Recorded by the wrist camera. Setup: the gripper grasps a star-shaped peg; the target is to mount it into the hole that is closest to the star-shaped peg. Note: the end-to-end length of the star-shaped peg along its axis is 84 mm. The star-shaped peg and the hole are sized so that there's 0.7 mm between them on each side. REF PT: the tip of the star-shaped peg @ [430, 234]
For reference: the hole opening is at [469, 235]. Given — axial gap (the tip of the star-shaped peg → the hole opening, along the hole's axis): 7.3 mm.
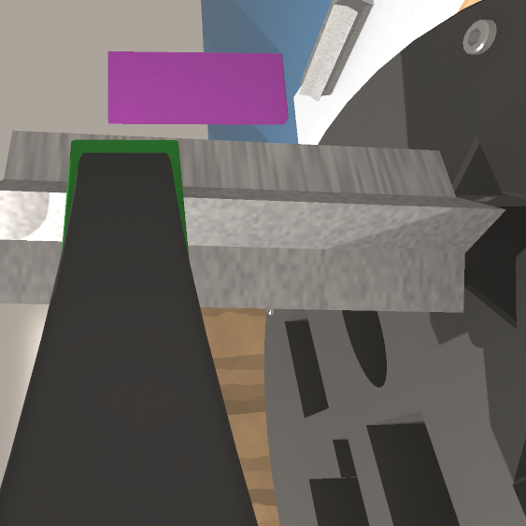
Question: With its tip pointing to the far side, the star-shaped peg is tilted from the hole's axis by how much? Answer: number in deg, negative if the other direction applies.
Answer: 1
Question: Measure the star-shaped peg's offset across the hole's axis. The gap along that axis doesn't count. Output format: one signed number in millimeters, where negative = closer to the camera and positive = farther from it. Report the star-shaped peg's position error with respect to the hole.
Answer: 1.1
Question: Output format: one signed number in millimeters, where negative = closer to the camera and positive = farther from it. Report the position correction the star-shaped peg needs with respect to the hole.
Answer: -1.1
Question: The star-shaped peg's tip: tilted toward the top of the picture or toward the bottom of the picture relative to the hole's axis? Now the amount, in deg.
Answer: 2° down
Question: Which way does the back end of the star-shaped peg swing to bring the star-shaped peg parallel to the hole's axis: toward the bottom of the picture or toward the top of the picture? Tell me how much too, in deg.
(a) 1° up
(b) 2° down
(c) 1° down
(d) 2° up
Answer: b
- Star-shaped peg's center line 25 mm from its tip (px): [312, 230]
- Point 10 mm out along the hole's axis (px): [421, 235]
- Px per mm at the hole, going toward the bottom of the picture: 4.9
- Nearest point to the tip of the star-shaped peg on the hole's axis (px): [435, 235]
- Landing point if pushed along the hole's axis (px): [465, 234]
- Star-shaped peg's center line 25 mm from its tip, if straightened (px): [311, 235]
